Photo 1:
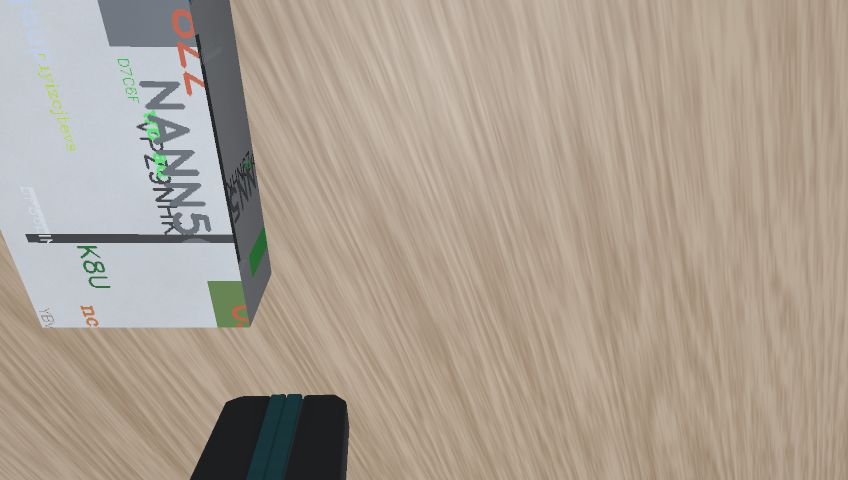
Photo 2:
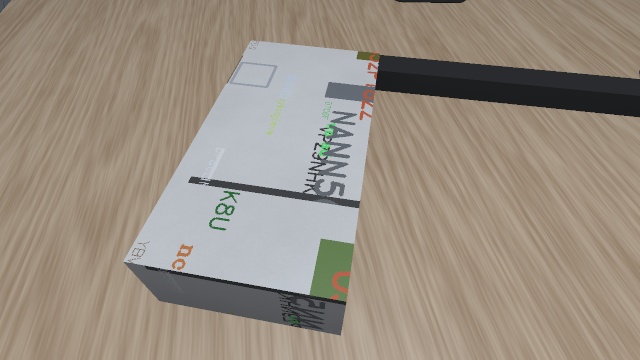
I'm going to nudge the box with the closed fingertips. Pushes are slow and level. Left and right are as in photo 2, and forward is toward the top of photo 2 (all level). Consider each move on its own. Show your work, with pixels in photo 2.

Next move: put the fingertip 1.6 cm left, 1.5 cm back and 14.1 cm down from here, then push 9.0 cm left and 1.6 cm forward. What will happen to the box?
Center of mass: (286, 157)
Path: (422, 222) to (242, 195)
Looking along the push, its line passes 2.1 cm left of the center of mass.
Pushing on the left turns it clockwise.
Answer: It slides, and turns clockwise by about 40° (seen from above).

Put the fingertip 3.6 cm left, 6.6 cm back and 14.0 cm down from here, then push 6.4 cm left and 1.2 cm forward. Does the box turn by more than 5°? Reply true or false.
Center of mass: (286, 157)
Path: (396, 330) to (239, 301)
Looking along the push, its line passes 7.4 cm left of the center of mass.
Pushing on the left turns it clockwise.
Answer: true
